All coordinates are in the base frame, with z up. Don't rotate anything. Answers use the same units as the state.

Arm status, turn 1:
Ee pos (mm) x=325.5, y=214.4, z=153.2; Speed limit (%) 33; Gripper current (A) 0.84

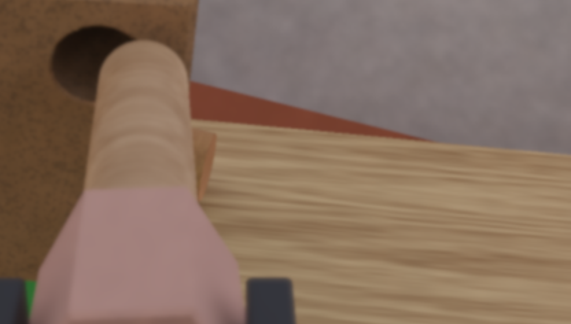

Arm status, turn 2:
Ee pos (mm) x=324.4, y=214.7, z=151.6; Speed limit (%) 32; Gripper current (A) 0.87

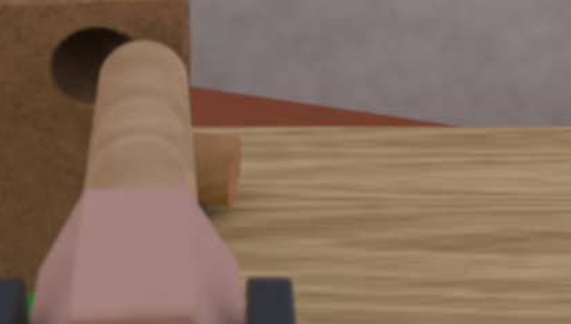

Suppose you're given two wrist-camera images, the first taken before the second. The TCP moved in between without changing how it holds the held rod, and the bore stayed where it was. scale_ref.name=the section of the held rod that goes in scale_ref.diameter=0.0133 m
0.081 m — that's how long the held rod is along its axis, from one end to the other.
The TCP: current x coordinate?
324.4 mm
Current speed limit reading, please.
32%
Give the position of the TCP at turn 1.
x=325.5, y=214.4, z=153.2
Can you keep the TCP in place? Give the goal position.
x=324.4, y=214.7, z=151.6
